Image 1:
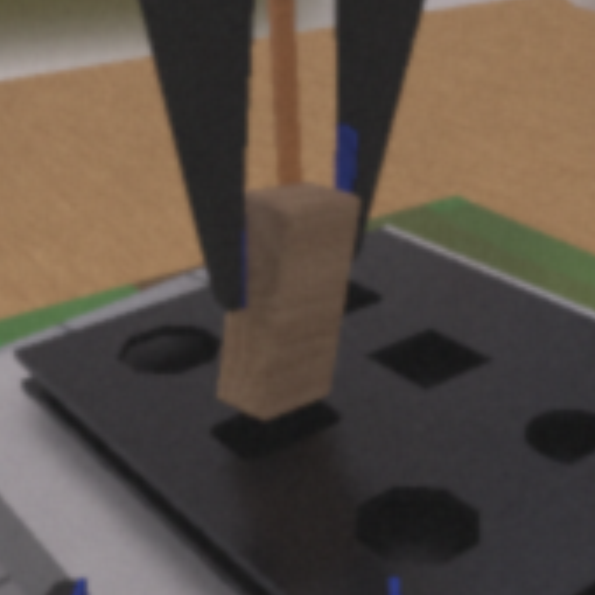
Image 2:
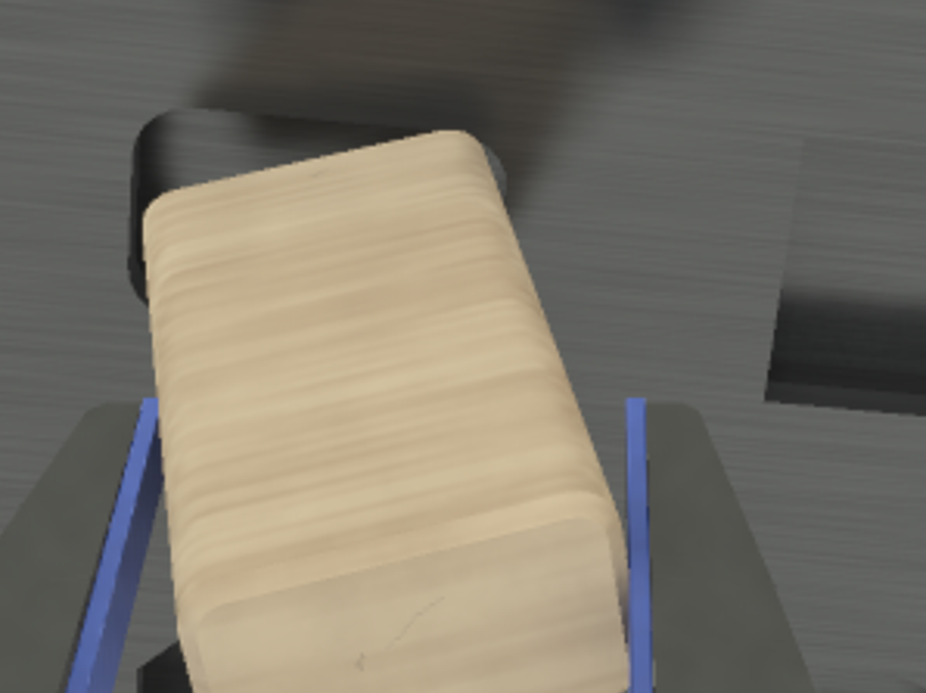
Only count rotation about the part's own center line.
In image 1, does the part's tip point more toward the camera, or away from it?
Away
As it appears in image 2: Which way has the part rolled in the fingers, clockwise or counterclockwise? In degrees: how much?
8° counterclockwise
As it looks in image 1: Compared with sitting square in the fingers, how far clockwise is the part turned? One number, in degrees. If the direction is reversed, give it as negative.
-8
